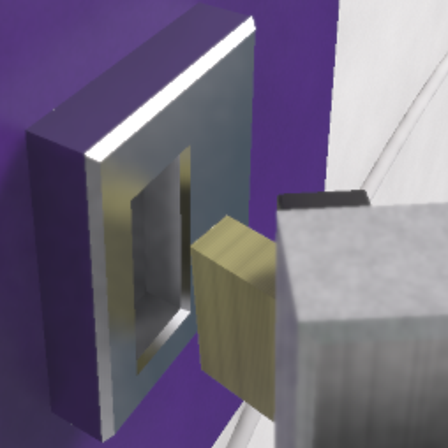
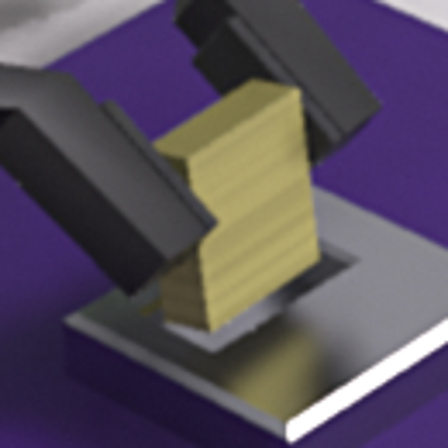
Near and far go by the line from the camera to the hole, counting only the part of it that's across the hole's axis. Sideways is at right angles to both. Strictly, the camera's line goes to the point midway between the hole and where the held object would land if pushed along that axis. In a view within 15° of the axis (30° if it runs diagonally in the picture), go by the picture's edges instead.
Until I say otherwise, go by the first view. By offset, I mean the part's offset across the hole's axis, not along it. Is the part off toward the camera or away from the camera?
away from the camera
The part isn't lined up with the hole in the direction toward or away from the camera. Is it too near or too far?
Too far
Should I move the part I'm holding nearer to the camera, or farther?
I should move it nearer.
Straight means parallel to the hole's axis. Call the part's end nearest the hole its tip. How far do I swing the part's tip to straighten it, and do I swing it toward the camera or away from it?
8°, toward the camera
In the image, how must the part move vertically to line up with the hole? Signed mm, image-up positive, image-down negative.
+1.0 mm
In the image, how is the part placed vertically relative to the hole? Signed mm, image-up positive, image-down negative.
-1.0 mm
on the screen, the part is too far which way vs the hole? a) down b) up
a
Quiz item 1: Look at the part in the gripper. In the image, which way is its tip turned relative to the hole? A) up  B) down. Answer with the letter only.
A
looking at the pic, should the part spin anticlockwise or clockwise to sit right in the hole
clockwise
